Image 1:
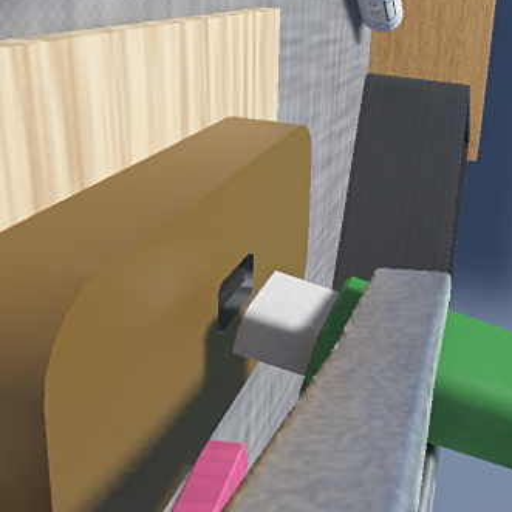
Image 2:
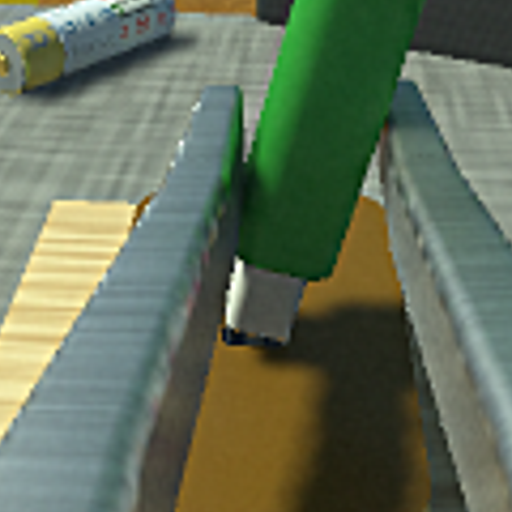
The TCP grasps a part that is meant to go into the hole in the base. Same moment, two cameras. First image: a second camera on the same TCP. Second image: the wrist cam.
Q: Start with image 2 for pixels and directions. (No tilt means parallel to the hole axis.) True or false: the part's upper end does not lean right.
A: false

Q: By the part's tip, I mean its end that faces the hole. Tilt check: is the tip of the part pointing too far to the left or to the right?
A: left

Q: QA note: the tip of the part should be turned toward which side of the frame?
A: Right

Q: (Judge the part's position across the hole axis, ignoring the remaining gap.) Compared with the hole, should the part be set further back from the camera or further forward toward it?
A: Further back
